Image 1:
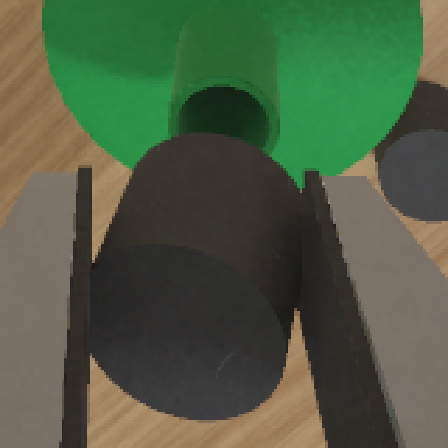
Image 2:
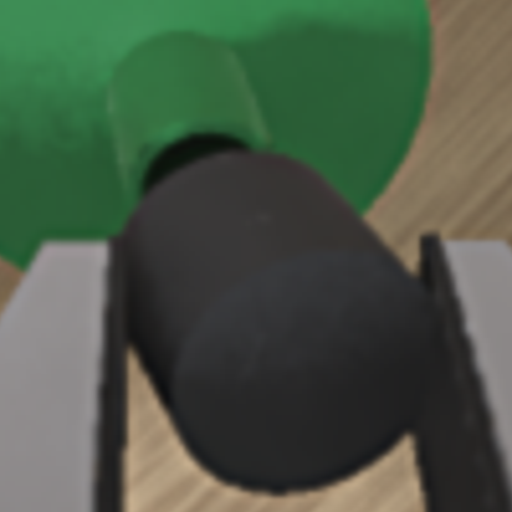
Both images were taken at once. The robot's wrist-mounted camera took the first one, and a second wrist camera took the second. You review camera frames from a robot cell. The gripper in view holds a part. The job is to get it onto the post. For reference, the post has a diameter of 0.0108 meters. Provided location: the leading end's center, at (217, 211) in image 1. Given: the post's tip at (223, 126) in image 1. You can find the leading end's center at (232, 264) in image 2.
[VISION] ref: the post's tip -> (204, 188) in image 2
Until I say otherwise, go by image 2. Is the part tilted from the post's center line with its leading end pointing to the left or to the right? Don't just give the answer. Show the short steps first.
Leading end at (232, 264)
10 mm back along its center line: (285, 340)
If it were straight, that would be at (258, 351)
The difference has a component of 29.2 px to the right
At about 17.5 px/mm, that's 29.2 / 17.5 = 1.7 mm
Its back end leans asin(1.7 / 10) = 10° that way, so its leading end points to the left
Final answer: Left
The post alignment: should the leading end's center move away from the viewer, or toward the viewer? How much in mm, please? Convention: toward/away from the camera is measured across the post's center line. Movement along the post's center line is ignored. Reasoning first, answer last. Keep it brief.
Image 2: leading end at (232, 264), post at (204, 188)
Image 1: leading end at (217, 211), post at (223, 126)
Let g be the gap along the axis, d the offset away from image 2's camera, and s the offset to the right in image 2
s ≈ 0.3 mm
In image 2 it looks 5.1 mm out along the axis: 0.49 g + 0.87 d = 5.1
In image 1 it looks 7.0 mm out along the axis: 0.53 g - 0.81 d + 0.24 s = 7.0
Solving: g = 11.8 mm, d = -0.8 mm
Final answer: Away, 0.8 mm
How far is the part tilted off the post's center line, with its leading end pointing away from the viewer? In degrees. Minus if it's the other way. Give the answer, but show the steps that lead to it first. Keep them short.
Leading end at (232, 264)
10 mm back along its center line: (285, 340)
If it were straight, that would be at (258, 351)
The difference has a component of 1.0 px toward the viewer
At about 13.95 px/mm, that's 1.0 / 13.95 = 0.1 mm
Its back end leans asin(0.1 / 10) = 1° that way, so its leading end points away from the viewer
Final answer: 1
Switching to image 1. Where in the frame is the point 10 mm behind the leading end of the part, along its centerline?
(192, 293)
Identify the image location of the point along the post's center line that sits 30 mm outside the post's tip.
(209, 359)
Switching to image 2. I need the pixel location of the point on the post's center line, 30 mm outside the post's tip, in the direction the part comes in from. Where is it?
(280, 444)
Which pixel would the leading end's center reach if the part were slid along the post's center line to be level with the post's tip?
(206, 178)
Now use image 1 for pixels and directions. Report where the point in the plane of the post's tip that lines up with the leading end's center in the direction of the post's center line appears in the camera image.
(222, 134)
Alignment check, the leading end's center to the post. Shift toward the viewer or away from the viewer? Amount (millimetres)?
Toward, 0.8 mm
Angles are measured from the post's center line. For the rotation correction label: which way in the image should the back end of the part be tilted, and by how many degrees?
Right, 9°
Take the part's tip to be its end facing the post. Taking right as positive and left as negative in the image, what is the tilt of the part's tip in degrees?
9°
